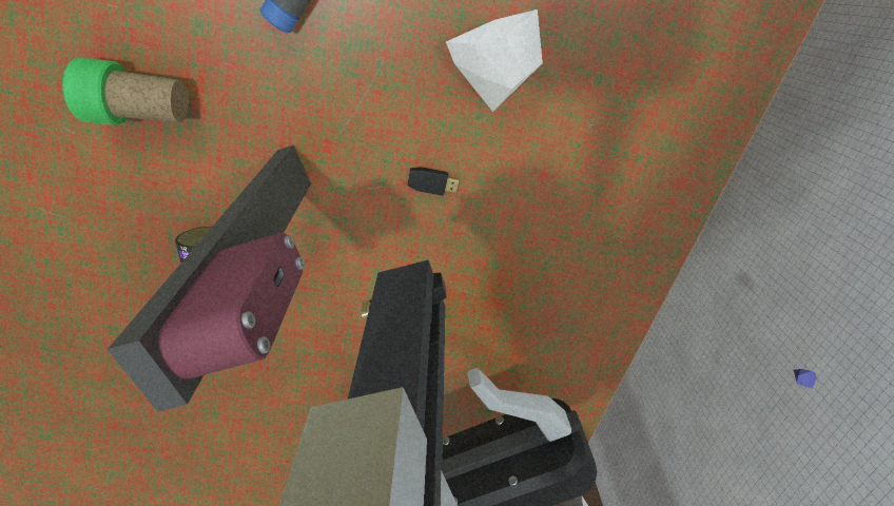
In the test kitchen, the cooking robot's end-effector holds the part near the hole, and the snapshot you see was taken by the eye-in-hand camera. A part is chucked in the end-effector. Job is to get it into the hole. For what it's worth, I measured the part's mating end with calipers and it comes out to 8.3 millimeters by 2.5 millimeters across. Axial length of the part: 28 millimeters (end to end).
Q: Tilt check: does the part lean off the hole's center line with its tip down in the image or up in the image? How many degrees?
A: Down, 2.2 deg
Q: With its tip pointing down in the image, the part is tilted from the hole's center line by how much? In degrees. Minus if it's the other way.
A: 2.2
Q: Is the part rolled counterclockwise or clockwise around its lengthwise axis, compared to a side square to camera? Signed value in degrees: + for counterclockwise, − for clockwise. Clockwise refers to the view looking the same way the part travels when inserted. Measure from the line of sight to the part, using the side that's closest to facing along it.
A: 31.2
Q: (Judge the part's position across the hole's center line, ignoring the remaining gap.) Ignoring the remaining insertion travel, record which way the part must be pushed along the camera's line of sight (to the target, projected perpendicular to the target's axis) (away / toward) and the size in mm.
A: Toward, 6.0 mm
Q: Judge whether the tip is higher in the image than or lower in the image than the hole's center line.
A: Lower
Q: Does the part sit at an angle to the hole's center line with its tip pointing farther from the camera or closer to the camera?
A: Closer
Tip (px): (362, 310)
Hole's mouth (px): (279, 276)
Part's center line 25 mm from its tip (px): (434, 287)
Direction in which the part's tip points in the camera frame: [-0.95, 0.30, 0.06]
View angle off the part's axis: 75.2 deg
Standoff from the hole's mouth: 22.1 mm
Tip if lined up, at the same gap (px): (342, 258)
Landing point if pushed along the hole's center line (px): (300, 326)
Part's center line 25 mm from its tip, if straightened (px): (434, 290)
